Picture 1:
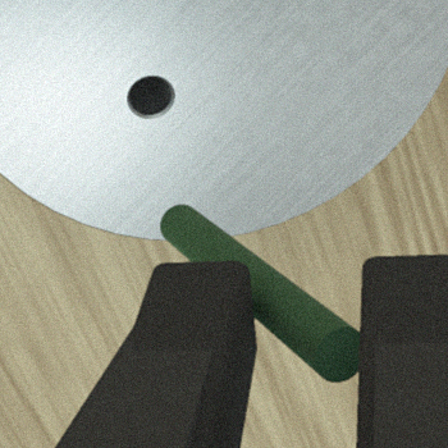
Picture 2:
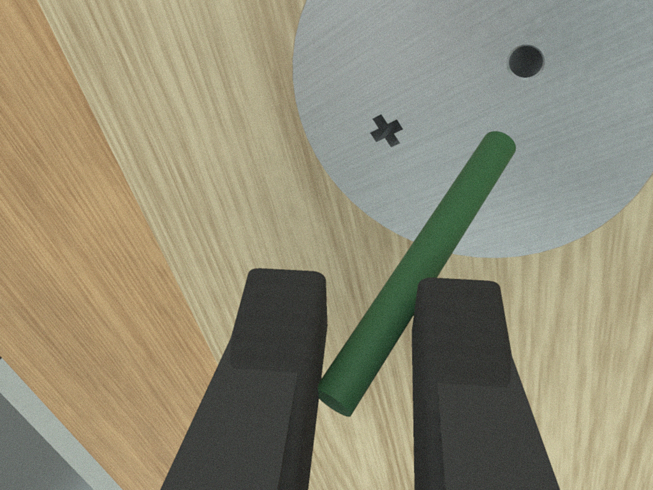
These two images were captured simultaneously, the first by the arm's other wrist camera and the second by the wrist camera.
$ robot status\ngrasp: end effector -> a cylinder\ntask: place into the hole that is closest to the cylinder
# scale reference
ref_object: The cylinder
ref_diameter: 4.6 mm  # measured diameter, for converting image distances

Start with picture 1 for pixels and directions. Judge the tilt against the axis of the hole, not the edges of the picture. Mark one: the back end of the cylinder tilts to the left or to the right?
right

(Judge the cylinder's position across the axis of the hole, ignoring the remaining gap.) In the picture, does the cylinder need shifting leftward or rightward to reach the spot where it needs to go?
It needs shifting rightward.

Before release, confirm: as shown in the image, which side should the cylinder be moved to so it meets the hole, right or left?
Right

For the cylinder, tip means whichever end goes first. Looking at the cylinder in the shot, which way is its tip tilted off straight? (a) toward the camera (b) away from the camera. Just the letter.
b

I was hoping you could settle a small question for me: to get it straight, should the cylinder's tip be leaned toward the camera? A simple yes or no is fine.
Yes

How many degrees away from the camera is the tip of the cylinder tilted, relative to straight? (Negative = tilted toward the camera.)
11°

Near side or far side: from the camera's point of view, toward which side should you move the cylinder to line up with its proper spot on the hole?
Near side

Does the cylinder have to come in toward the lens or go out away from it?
in

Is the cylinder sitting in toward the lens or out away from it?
out
